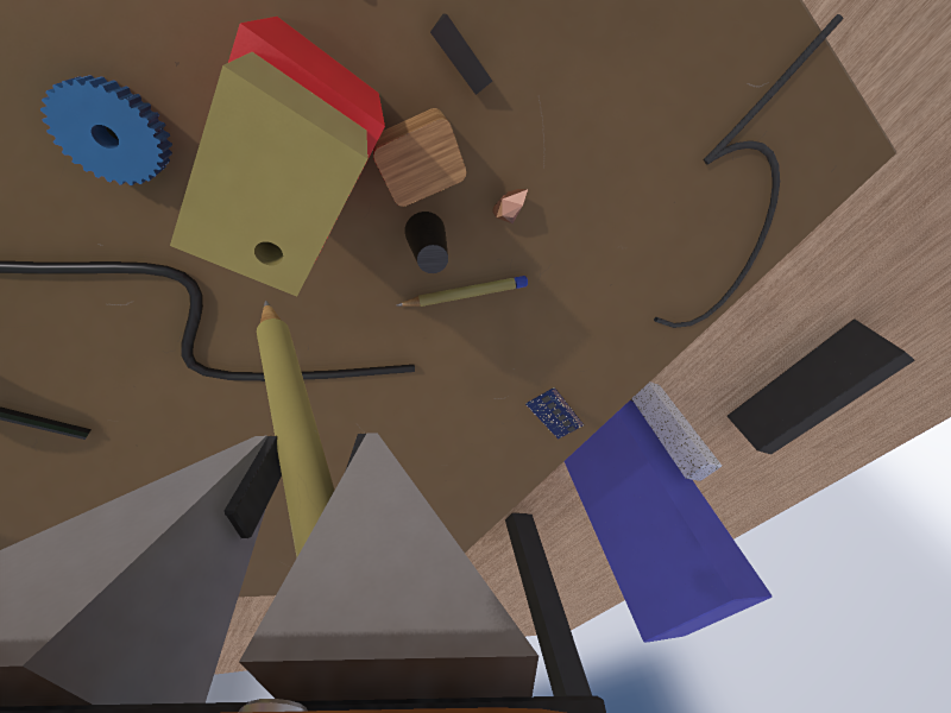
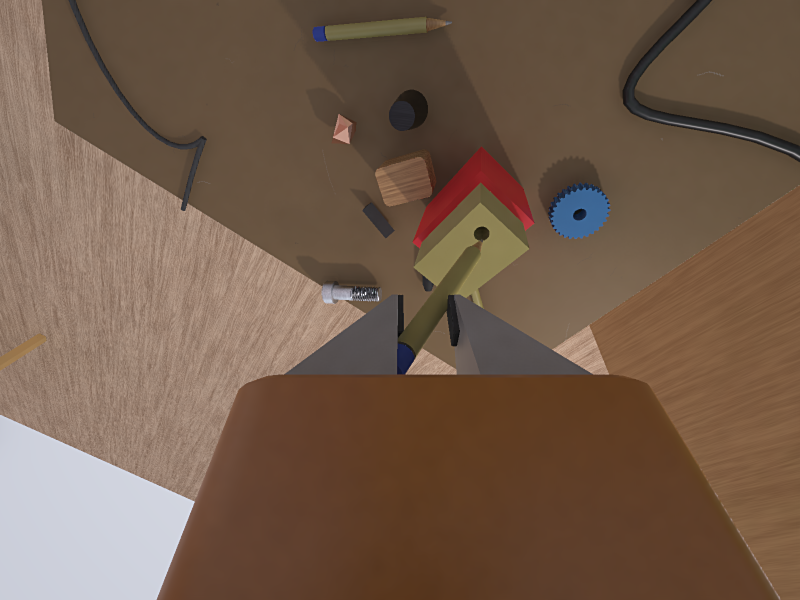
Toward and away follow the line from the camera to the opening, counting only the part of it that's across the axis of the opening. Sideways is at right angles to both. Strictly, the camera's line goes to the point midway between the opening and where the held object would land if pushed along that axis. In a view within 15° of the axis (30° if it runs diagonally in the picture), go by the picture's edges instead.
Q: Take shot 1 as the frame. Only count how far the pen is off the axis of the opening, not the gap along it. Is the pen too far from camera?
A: Yes
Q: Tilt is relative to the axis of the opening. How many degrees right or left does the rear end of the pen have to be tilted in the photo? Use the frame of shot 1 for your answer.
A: 13° left.
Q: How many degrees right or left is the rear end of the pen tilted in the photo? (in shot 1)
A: 13° right.
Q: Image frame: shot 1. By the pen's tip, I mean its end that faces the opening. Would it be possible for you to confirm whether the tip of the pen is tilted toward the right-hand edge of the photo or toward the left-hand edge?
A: It is tilted toward the left-hand edge.
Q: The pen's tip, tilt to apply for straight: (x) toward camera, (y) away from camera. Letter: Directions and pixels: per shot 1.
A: x
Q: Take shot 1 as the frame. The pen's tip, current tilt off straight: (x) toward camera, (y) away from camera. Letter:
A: y
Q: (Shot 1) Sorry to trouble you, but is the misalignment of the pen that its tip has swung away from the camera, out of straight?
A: Yes
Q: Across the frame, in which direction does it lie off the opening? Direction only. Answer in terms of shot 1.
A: right
